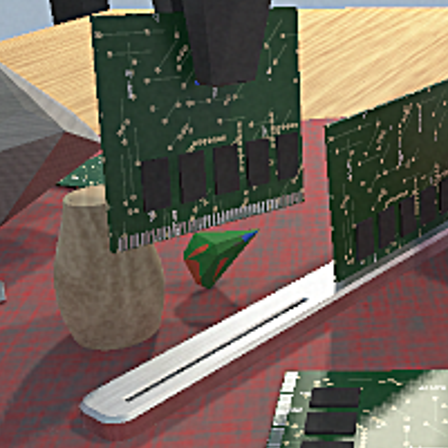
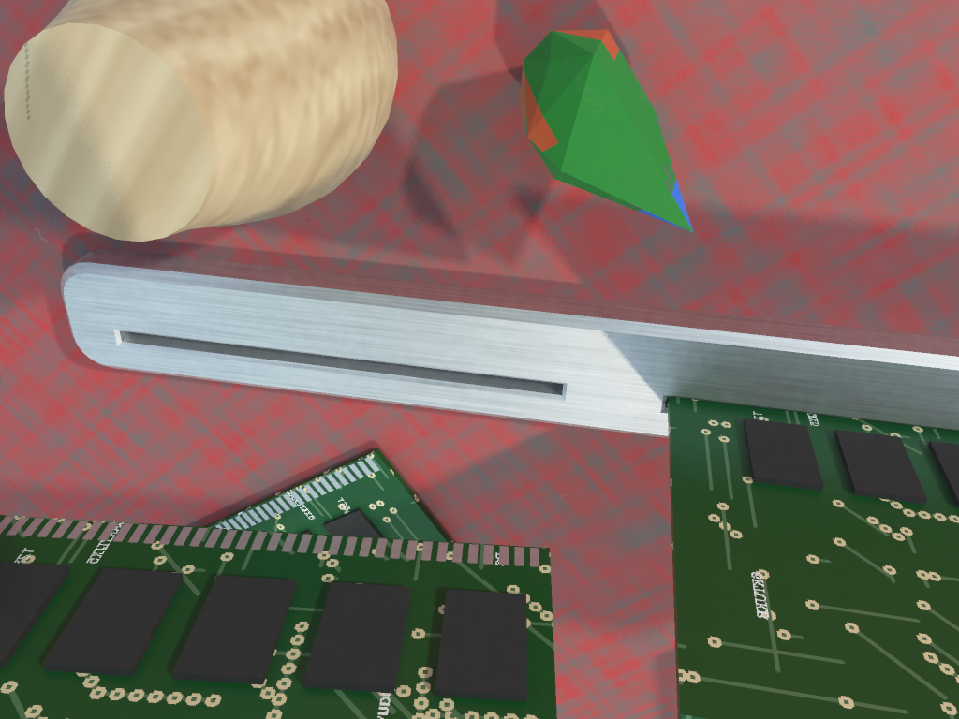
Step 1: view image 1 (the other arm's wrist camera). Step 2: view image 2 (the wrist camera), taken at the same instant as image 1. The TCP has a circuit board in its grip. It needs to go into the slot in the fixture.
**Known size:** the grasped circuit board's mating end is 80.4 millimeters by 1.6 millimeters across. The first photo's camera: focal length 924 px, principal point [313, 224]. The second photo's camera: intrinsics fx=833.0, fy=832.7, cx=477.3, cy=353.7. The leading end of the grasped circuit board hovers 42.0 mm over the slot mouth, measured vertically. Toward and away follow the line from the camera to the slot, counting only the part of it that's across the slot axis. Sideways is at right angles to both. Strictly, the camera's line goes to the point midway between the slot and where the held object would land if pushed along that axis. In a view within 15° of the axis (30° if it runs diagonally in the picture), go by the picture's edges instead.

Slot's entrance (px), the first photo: [223, 344]
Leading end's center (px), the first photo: [216, 225]
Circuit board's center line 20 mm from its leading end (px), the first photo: [213, 162]
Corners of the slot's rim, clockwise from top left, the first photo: [126, 396], [300, 299], [305, 300], [131, 399]
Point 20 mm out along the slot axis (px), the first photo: [217, 290]
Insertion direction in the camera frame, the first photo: [0.07, 0.93, 0.37]
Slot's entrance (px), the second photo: [332, 363]
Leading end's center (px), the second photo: [247, 533]
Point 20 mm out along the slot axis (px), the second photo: [290, 429]
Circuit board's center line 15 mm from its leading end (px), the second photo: [210, 616]
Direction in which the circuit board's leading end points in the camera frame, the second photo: [0.05, -0.46, 0.89]
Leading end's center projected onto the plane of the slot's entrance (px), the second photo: [345, 369]
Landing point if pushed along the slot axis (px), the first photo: [230, 342]
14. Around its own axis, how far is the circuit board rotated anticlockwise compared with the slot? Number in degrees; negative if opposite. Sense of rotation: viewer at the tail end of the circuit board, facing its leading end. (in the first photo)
0
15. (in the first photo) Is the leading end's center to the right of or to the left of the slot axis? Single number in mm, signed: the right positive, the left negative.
2
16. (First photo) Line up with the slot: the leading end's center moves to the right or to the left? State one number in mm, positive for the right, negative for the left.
-2
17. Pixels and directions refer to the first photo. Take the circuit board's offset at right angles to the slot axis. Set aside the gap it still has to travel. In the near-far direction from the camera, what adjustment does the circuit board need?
Move it nearer the camera.
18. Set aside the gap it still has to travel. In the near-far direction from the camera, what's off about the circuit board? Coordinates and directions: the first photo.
It's too far from the camera.
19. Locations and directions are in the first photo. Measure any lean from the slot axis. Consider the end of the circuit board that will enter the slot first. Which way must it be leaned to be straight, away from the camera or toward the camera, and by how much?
Away from the camera, 7°
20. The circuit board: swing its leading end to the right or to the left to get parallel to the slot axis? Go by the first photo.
Right
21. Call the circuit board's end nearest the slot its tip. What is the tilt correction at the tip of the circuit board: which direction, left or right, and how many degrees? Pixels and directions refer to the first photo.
Right, 3°
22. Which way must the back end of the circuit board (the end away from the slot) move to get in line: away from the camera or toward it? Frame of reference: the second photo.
Away from the camera
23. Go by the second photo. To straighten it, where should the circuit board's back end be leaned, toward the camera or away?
It should be leaned away from the camera.
